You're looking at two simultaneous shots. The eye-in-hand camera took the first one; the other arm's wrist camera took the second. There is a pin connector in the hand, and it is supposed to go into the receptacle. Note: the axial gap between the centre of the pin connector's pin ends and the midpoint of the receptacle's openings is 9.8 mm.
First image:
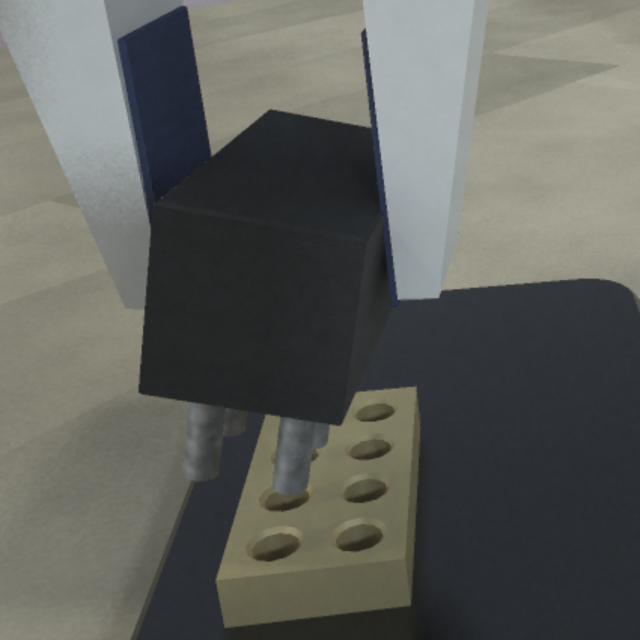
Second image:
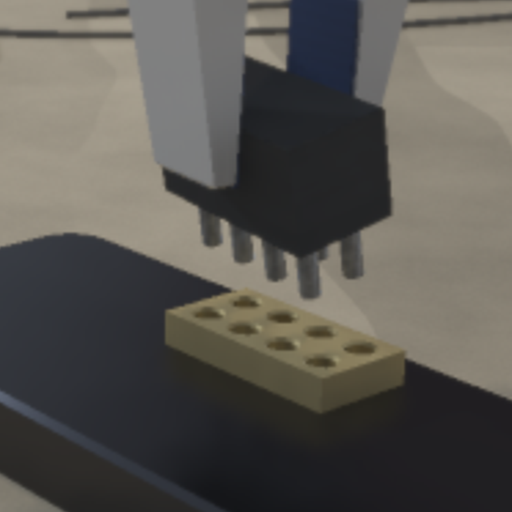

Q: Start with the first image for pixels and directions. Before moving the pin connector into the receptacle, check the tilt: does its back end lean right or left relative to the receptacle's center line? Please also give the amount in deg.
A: 13 degrees right
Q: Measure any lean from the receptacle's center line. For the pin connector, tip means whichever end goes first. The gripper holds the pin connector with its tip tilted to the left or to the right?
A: The tip is tilted to the left.
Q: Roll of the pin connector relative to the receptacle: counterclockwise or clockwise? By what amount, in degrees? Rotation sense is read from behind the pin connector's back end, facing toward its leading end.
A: 7 degrees clockwise
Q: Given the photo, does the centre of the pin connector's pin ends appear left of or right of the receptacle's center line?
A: left
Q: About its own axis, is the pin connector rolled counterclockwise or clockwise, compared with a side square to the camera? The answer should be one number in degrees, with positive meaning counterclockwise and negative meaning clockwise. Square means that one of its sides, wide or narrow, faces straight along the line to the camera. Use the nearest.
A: -11
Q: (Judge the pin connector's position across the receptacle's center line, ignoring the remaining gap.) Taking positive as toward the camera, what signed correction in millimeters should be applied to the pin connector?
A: -4 mm
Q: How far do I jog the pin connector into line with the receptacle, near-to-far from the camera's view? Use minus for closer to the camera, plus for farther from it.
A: +4 mm
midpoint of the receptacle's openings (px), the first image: (329, 470)
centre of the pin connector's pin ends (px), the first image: (280, 414)
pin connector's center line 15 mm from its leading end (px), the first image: (297, 278)
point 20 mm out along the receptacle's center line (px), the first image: (306, 302)
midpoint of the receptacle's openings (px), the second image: (282, 330)
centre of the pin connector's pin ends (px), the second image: (281, 257)
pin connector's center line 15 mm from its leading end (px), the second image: (270, 169)
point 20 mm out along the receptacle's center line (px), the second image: (289, 204)
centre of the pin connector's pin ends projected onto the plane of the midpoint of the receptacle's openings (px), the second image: (277, 317)
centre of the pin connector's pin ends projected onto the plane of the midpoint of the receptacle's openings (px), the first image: (293, 496)
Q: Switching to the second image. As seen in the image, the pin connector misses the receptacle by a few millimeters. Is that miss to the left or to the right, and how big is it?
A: To the left, 1 mm
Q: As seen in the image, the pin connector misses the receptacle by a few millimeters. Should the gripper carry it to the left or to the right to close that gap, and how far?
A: To the right, 1 mm
